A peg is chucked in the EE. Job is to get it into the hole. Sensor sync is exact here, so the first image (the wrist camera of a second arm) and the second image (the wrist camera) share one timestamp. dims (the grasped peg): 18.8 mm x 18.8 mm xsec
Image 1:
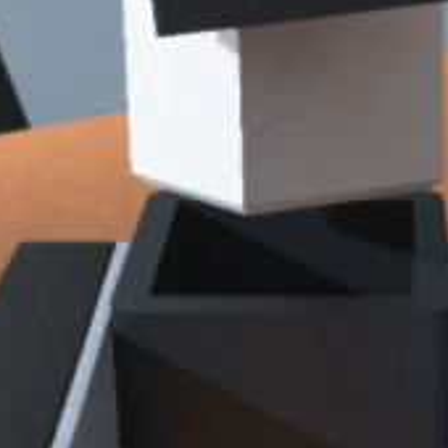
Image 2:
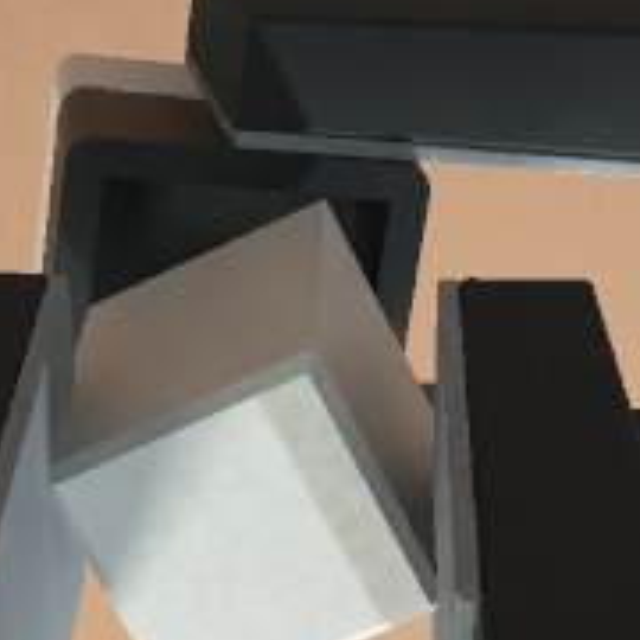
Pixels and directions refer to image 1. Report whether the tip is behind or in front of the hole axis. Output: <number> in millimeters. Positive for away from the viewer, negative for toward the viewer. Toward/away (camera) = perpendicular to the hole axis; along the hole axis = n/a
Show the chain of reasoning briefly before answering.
Image 1: tip at (285,186), hole at (289,245)
Image 2: tip at (266,358), hole at (230,323)
Let g be the gap along the axis, d the offset away from image 1's camera, and s the offset to the right in image 1
s ≈ -0.3 mm
In image 1 it looks 4.9 mm out along the axis: 0.93 g + 0.38 d = 4.9
In image 2 it looks 1.8 mm across the axis (right is positive): -0.95 d + 0.33 s = 1.8
Solving: g = 6.1 mm, d = -2.0 mm
Answer: -2.0

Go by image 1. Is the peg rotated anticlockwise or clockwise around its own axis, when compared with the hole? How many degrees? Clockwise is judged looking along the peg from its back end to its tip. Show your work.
Across its tip, its midline runs from (195,198) to (370,175)
Matched to the hole, that would run from (183,187) to (387,185)
So it's rolled about 34° anticlockwise
Answer: anticlockwise, 34°

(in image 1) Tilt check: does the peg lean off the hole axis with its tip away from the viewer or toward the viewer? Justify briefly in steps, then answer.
Tip at (285,186)
10 mm back along its center line: (282,65)
If it were straight, that would be at (283,69)
The difference has a component of 5.7 px away from the viewer
At about 3.44 px/mm, that's 5.7 / 3.44 = 1.7 mm
Its back end leans asin(1.7 / 10) = 10° that way, so its tip points toward the viewer
Answer: toward

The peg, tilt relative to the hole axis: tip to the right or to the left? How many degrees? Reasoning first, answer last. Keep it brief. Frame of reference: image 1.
Tip at (285,186)
10 mm back along its center line: (282,65)
If it were straight, that would be at (283,69)
The difference has a component of 0.2 px to the left
At about 12.4 px/mm, that's 0.2 / 12.4 = 0.0 mm
Its back end leans asin(0.0 / 10) = 0° that way
Answer: 0°

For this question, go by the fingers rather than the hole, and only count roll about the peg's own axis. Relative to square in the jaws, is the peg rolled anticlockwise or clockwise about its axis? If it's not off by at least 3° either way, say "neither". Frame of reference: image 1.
anticlockwise
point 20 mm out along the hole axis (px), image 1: (285,15)
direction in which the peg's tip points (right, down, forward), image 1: [0.01, 0.98, 0.21]
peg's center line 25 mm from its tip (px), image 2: (248,509)
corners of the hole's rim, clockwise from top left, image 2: (103,175), (390,201), (349,461), (73,443)
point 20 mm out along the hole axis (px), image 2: (262,434)
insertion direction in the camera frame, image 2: [-0.16, -0.37, 0.92]
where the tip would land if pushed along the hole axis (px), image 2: (256,327)
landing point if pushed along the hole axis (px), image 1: (286,254)

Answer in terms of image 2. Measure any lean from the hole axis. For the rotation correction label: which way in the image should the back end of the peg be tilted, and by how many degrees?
Right, 9°
